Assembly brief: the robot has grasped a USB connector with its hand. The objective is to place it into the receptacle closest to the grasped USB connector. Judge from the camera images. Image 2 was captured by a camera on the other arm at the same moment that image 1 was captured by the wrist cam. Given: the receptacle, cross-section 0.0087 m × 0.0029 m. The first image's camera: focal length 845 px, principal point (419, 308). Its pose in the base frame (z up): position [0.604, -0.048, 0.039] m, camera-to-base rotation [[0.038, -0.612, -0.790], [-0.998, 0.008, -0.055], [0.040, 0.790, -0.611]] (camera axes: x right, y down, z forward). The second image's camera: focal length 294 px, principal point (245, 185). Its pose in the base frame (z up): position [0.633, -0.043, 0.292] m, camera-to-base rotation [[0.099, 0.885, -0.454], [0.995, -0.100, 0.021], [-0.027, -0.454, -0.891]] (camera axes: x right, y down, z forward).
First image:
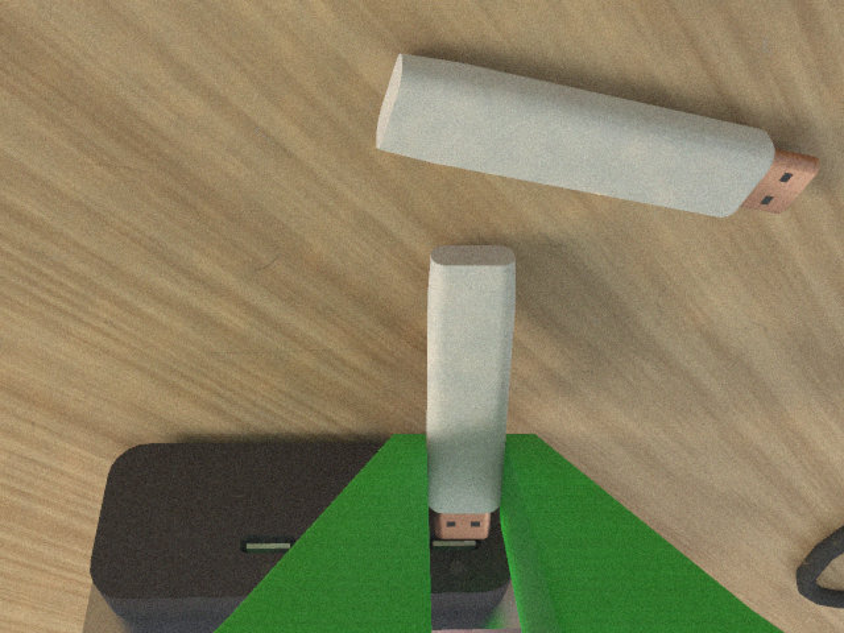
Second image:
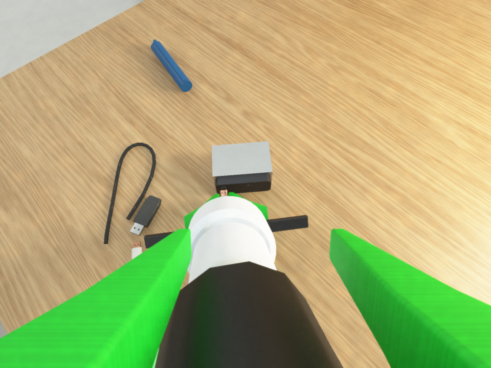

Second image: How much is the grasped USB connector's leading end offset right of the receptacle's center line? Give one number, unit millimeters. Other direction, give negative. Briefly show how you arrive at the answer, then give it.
Tip at (223, 190), receptacle at (224, 187)
Gap along the axis ≈ 2.8 mm
Pushed straight in, it lands at (223, 187)
Its miss has a component of 0.8 px left
Scale that way ≈ 0.86 px/mm
Offset = 0.8 / 0.86 = 0.9 mm
Answer: -0.9

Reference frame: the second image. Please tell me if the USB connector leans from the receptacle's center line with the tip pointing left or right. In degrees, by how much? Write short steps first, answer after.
Tip at (223, 190)
10 mm back along its center line: (224, 198)
If it were straight, that would be at (223, 197)
The difference has a component of 0.6 px right
At about 0.87 px/mm, that's 0.6 / 0.87 = 0.7 mm
Its back end leans asin(0.7 / 10) = 4° that way, so its tip points left
Answer: Left, 4°

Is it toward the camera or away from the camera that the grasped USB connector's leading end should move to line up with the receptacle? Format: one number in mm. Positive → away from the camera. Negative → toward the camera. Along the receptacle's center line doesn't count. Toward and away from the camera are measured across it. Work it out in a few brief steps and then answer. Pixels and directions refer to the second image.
The second image: tip at (223, 190), receptacle at (224, 187)
The first image: tip at (462, 533), receptacle at (454, 541)
Let g be the gap along the axis, d the offset away from the second image's camera, and s the offset to the right in the second image
s ≈ -0.9 mm
In the second image it looks 2.6 mm out along the axis: 0.89 g + 0.45 d = 2.6
In the first image it looks 1.4 mm out along the axis: 0.39 g + 0.9 d - 0.2 s = 1.4
Solving: g = 2.9 mm, d = 0.1 mm
Answer: -0.1

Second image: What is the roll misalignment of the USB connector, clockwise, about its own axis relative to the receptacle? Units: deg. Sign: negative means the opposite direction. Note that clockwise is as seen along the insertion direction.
+3

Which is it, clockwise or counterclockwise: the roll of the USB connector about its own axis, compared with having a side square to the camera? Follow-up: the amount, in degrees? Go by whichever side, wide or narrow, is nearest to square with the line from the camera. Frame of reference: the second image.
Unclear from this view: probably between 13° clockwise and 52° counterclockwise. A closer look or another angle would help.

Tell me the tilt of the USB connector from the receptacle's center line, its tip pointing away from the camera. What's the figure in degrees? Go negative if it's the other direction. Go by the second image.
-20
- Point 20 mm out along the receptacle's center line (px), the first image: (468, 483)
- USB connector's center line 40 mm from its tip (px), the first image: (470, 313)
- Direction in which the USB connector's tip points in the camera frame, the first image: [0.00, 0.85, 0.53]
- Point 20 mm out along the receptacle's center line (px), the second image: (224, 203)
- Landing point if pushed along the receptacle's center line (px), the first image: (460, 541)
